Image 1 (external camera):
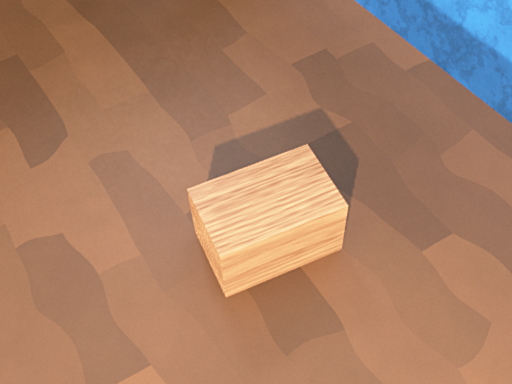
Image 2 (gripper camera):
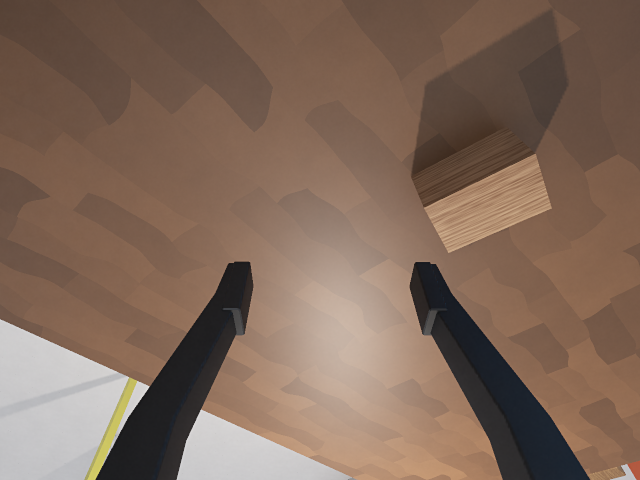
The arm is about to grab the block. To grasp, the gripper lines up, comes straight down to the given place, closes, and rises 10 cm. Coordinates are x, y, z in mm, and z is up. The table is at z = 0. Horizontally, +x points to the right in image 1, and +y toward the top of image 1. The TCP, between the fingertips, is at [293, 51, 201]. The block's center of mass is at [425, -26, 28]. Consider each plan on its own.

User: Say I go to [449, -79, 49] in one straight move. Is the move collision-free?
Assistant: No

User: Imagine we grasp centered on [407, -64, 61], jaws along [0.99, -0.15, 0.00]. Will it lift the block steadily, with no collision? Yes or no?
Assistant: No

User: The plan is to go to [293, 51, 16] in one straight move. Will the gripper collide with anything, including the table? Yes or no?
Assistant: No

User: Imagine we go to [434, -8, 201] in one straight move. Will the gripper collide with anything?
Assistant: No

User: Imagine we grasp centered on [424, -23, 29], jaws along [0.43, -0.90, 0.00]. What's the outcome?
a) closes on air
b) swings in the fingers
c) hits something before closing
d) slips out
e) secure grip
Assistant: e

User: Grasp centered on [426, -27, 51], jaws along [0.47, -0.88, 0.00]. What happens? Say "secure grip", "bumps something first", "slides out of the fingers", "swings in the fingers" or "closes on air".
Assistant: secure grip

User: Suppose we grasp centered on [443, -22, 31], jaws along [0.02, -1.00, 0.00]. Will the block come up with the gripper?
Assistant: No.

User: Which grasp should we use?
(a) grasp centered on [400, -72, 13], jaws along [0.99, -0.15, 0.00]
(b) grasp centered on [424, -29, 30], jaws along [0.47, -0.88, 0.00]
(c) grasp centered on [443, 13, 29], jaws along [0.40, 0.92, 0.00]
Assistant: (b)

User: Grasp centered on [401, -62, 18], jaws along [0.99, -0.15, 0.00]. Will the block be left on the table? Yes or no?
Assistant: Yes

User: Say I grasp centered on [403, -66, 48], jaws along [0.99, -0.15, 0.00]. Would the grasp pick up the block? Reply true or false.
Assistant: false

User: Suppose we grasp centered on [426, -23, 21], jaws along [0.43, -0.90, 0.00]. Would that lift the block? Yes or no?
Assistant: Yes
